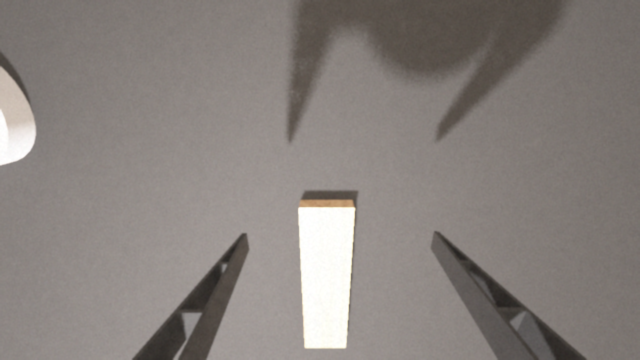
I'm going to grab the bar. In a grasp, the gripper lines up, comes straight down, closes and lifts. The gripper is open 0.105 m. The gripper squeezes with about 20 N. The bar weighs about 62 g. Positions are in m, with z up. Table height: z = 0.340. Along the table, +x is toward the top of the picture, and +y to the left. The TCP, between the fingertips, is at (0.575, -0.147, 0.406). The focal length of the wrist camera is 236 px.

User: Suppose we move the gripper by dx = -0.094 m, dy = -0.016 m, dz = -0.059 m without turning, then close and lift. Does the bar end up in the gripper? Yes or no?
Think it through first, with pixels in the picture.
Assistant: Open fingertips: (294, 281) and (403, 280)
Their height above the table: 0.007 m
Way in: clear.
The fingers overlap it by 0.006 m from their tips.
Width at the pads: 0.044 m
Once gripped, the pads press on it head-on.
Weight: about 62 g
Center of mass: (325, 283), 0.003 m horizontally from the middle of where it's gripped
The pads can hold that.
Answer: Yes
